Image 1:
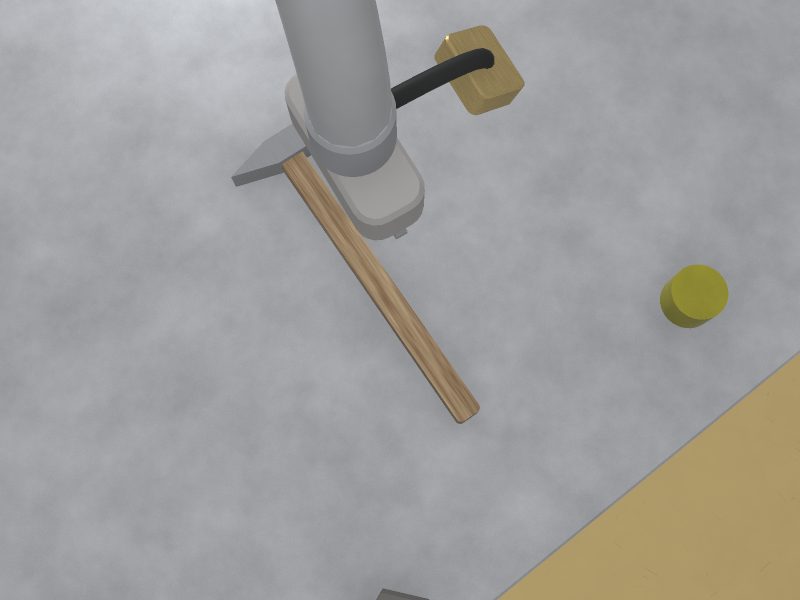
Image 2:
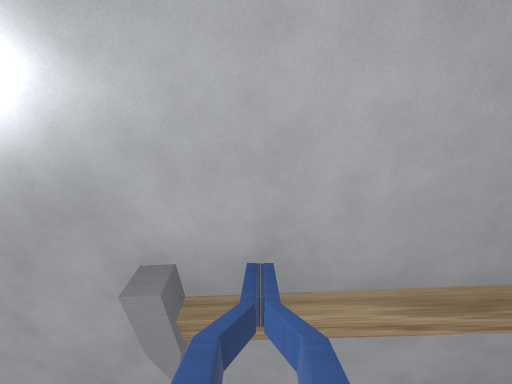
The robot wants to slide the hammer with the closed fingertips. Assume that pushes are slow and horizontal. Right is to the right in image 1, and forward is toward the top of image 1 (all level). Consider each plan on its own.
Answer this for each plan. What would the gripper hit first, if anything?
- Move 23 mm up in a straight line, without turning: Nothing
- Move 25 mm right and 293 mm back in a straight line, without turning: The hammer
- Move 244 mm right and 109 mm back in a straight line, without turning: The cylinder
